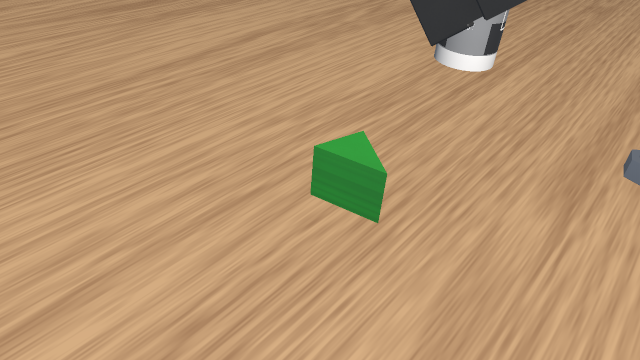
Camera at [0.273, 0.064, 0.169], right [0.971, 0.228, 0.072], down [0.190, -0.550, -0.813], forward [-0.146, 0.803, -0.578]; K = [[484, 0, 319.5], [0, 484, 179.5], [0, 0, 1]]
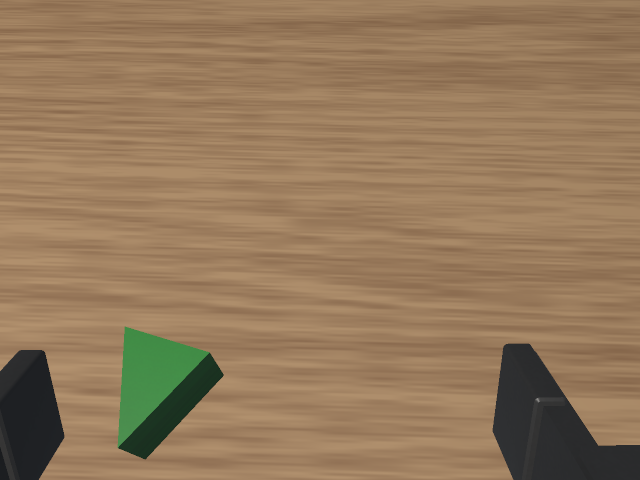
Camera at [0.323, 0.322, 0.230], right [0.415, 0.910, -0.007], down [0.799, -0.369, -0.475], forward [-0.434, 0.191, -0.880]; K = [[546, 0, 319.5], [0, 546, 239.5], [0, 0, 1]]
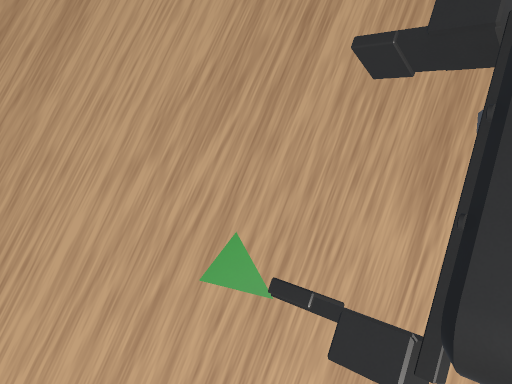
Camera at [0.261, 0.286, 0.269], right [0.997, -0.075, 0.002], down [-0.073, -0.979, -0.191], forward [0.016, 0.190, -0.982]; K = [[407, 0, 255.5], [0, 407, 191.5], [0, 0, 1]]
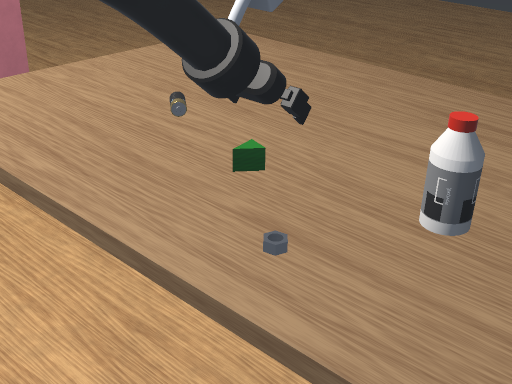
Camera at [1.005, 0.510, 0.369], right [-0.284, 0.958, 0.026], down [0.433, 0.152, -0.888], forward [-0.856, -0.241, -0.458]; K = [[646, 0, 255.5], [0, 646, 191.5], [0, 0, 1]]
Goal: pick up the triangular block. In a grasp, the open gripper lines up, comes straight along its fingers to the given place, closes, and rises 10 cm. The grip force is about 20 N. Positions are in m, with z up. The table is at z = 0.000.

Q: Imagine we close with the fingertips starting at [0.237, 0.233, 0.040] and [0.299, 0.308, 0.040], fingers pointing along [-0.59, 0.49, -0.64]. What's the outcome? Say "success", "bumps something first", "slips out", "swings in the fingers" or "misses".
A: misses
